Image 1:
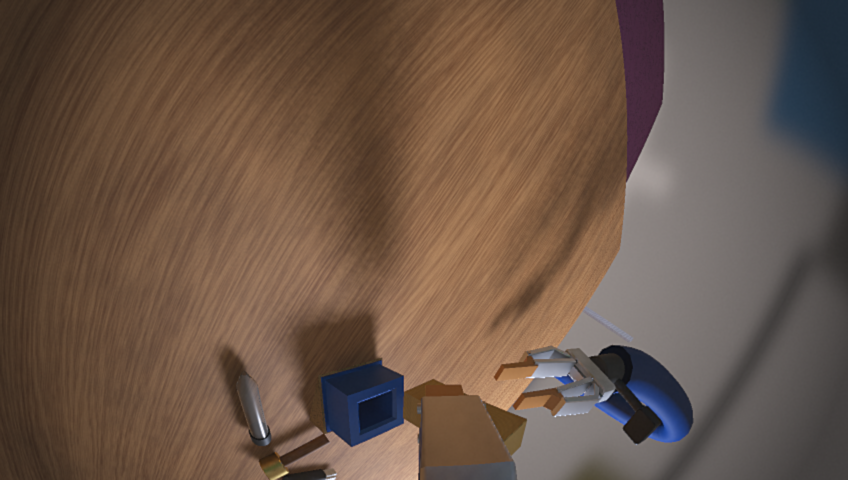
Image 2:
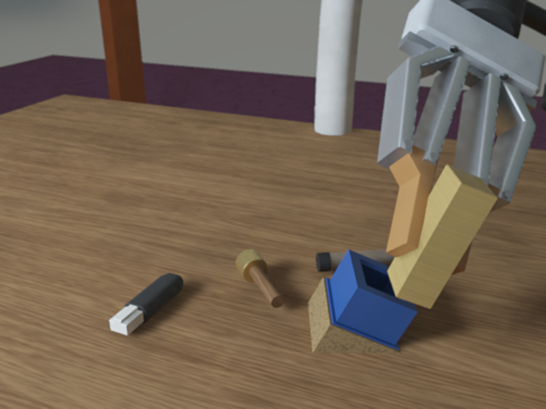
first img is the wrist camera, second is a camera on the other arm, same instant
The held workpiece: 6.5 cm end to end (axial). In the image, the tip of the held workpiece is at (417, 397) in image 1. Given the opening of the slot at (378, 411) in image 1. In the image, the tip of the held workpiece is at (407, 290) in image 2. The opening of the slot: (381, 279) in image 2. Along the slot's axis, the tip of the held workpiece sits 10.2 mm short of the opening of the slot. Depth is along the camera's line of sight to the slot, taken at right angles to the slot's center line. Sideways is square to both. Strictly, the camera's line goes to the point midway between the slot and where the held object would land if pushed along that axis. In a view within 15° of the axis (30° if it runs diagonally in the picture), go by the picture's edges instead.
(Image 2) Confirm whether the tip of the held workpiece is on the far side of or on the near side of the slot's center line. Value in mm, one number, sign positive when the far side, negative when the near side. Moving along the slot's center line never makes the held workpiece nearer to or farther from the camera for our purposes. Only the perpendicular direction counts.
-17
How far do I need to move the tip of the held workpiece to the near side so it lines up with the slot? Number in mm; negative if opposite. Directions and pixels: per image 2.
-17
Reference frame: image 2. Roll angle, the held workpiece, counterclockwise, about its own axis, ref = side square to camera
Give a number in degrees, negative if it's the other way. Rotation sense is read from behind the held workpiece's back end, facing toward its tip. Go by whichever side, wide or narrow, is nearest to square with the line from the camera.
25.9
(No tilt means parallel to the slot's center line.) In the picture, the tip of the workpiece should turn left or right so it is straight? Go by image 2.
left
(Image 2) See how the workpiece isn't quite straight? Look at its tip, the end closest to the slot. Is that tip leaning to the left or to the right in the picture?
Right
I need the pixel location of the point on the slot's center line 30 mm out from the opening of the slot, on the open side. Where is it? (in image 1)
(415, 433)
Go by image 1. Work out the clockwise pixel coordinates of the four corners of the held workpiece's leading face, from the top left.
(403, 391), (432, 379), (430, 403), (402, 416)
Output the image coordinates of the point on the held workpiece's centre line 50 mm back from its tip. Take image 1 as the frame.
(488, 433)
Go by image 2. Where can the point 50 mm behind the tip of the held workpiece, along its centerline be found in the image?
(455, 207)
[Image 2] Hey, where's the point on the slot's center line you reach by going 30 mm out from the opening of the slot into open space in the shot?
(409, 234)
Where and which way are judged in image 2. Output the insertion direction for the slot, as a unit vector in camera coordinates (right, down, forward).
[-0.42, 0.83, 0.37]
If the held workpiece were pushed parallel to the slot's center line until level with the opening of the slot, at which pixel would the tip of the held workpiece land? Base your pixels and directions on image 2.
(397, 305)
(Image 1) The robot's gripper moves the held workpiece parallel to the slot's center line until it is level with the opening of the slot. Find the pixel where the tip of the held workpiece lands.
(405, 392)
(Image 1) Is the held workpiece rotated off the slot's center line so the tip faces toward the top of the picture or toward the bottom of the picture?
up
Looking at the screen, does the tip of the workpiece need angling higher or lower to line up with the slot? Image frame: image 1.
Lower
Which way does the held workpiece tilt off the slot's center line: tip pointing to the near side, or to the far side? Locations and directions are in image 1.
near side
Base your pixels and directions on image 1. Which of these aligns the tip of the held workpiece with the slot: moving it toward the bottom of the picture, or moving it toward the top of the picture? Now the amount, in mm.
down, 19 mm
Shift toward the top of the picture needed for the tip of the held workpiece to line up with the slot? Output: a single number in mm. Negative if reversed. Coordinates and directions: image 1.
-19
